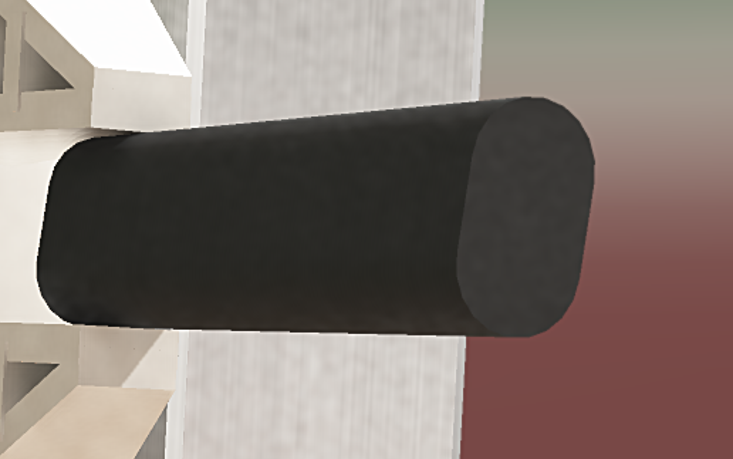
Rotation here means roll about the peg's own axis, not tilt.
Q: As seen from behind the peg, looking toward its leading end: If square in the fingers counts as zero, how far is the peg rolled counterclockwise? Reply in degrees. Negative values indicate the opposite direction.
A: 7
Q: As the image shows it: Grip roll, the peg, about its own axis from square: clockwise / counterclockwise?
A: Clockwise
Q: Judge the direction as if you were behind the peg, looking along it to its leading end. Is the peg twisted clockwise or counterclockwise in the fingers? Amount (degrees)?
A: Counterclockwise, 7°
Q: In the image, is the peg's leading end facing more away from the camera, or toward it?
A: Toward
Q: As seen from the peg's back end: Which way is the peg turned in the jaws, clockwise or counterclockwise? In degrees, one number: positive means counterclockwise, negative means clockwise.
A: 7
